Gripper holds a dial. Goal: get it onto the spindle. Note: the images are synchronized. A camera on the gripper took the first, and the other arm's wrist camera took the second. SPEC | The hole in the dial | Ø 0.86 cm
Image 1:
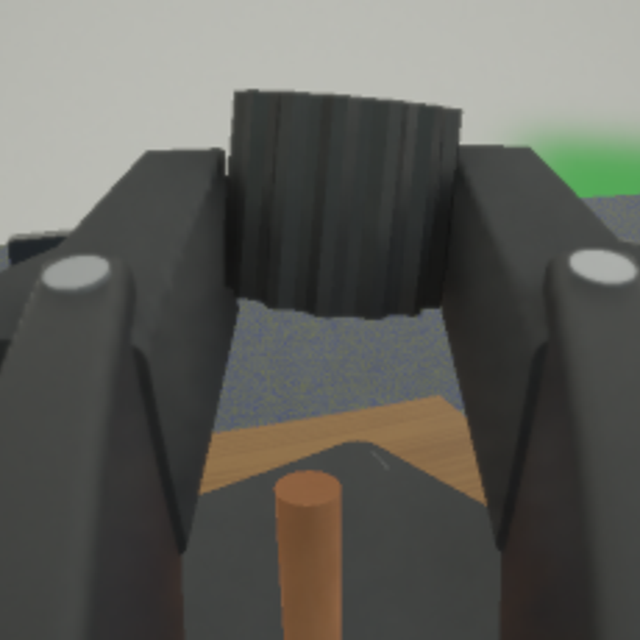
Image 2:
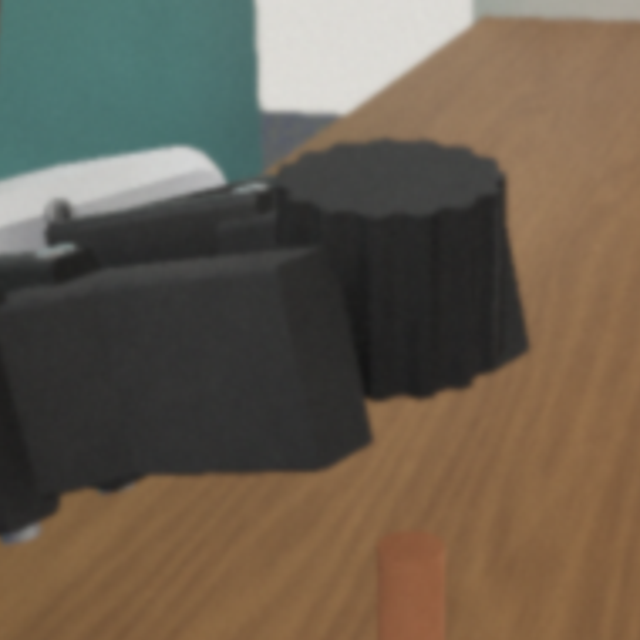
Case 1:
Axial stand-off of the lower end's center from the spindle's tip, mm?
26.2 mm
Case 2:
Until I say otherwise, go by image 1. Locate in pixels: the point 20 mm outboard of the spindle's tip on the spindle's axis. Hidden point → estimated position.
(303, 339)
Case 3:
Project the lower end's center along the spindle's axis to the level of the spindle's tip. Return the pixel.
(334, 488)
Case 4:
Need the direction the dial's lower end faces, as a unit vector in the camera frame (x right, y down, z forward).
[-0.08, 0.98, 0.20]
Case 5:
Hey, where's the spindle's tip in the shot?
(307, 487)
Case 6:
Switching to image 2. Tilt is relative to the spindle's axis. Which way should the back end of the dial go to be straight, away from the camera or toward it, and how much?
Away from the camera, 6.4 degrees.
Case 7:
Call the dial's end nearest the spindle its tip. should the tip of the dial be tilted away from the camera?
no
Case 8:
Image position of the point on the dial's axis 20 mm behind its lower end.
(390, 183)
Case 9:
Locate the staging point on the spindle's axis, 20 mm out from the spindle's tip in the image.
(411, 392)
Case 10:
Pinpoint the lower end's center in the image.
(393, 350)
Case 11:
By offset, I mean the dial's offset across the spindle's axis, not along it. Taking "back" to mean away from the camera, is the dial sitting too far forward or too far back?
too far forward
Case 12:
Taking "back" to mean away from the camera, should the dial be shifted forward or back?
back
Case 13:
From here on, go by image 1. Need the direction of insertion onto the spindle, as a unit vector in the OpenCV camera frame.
[0.02, 0.97, 0.25]
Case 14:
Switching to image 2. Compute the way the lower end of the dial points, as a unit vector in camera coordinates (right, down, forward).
[0.00, 0.89, 0.46]
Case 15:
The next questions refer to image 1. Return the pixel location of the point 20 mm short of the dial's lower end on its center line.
(348, 108)
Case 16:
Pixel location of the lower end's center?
(332, 288)
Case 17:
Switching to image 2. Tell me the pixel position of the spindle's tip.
(410, 545)
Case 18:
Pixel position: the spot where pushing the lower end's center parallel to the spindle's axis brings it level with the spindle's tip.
(394, 556)
